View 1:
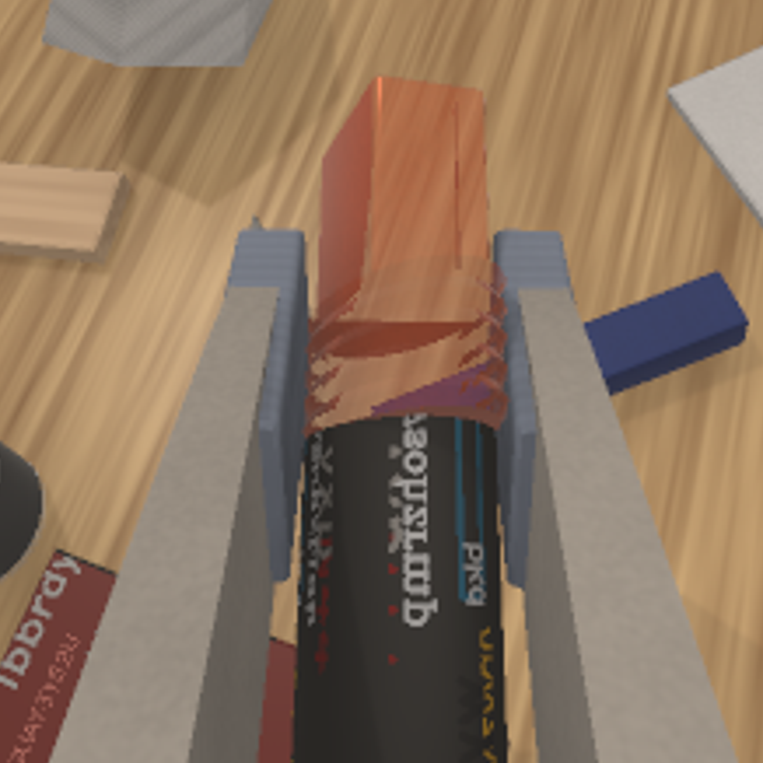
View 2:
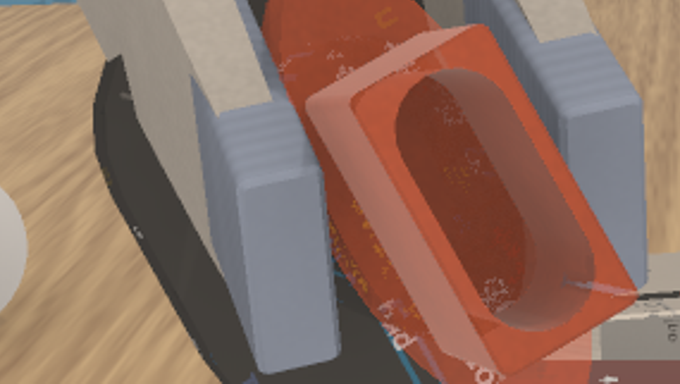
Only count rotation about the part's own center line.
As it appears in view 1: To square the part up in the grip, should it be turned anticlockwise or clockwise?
anticlockwise
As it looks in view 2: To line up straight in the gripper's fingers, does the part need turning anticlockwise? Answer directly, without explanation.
no
